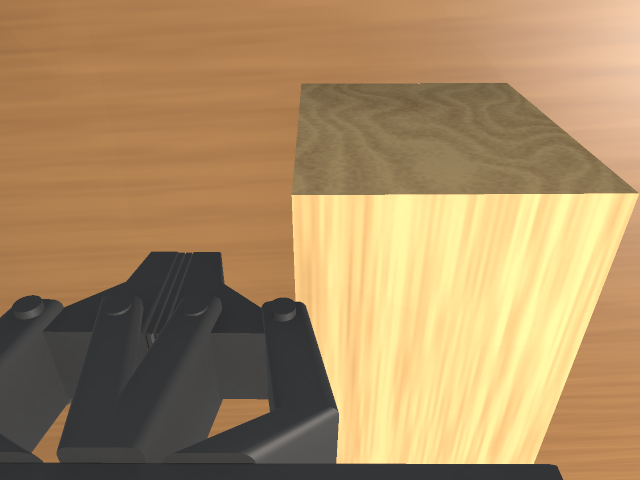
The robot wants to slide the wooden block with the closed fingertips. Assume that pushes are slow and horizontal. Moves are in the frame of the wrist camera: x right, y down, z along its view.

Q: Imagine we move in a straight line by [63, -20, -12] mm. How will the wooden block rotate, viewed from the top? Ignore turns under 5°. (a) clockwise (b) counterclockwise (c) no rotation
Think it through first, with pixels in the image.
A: The push goes from [190, 283] to [501, 184].
In the image, it goes mostly right.
The center of mass is at [409, 270]. Projected to the push's height, it's at [427, 337].
The push's line passes above the center of mass.
Pushing right, above the center of mass, turns it clockwise.
Answer: a
